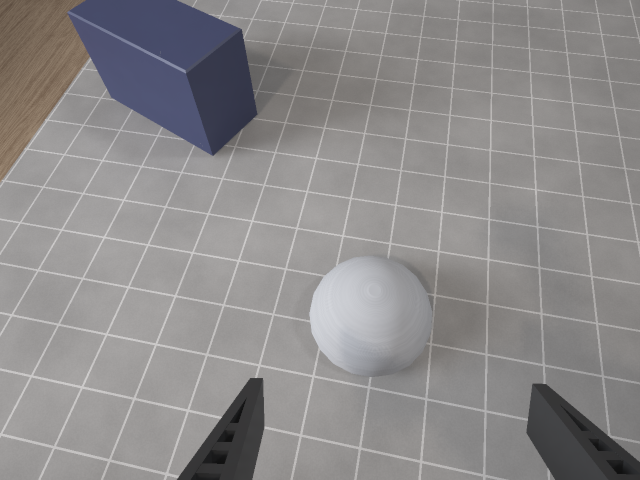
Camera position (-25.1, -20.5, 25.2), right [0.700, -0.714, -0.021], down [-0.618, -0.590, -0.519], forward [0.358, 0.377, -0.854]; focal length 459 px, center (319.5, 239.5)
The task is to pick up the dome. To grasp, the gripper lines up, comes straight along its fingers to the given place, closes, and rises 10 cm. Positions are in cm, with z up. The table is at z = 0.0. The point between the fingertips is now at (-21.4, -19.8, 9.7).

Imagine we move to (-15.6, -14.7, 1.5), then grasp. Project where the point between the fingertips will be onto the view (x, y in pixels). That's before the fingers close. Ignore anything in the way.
(372, 294)

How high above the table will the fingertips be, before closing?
1.5 cm

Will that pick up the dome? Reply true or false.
true
